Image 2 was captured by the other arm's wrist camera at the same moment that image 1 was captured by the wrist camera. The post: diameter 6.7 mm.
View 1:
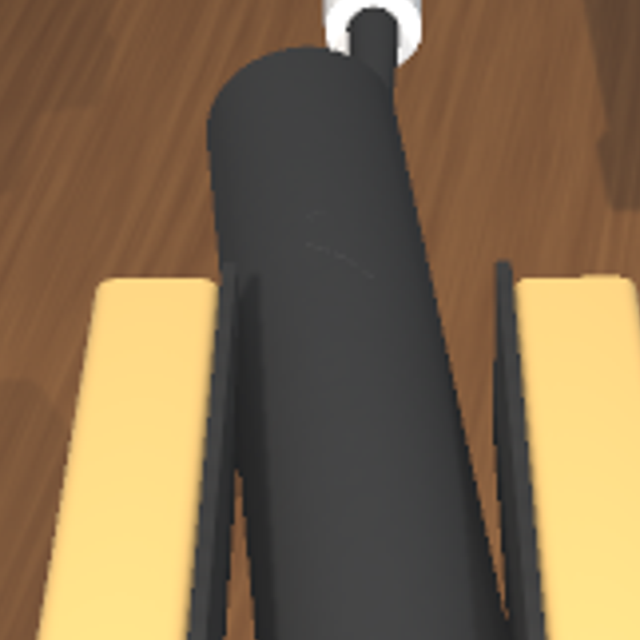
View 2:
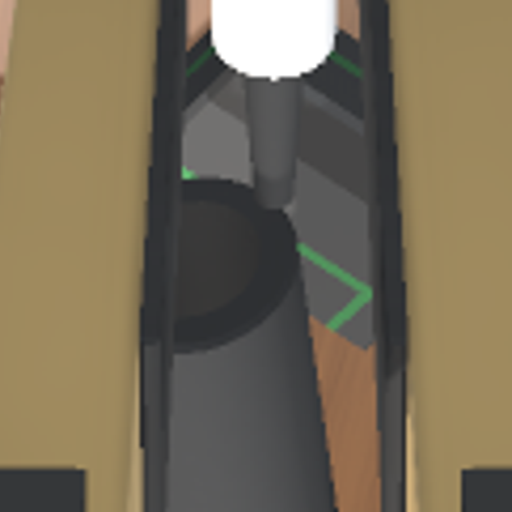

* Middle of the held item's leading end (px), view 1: (300, 124)
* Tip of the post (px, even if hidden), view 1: (373, 121)
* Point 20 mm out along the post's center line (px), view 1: (374, 349)
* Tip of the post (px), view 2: (273, 194)
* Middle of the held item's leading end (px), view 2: (189, 257)
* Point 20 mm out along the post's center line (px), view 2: (273, 498)
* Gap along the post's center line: 2.5 mm
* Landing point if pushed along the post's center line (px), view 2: (188, 218)
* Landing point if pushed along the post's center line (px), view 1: (302, 99)
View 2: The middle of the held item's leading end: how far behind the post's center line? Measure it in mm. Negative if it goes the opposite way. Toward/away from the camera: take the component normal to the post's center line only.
-1.5
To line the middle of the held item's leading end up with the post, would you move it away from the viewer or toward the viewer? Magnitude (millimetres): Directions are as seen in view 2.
1.5 mm away
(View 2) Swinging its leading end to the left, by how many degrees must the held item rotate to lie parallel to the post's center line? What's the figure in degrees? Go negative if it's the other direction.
-7
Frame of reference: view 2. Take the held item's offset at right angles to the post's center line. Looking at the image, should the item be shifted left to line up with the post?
No
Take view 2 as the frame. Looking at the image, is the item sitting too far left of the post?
Yes
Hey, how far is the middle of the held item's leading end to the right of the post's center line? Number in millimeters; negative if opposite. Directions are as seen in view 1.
-4.3
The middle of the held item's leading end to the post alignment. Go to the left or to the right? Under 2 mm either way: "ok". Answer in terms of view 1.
Right
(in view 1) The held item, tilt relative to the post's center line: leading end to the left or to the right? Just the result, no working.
Left
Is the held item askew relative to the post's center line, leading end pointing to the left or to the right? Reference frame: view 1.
Left
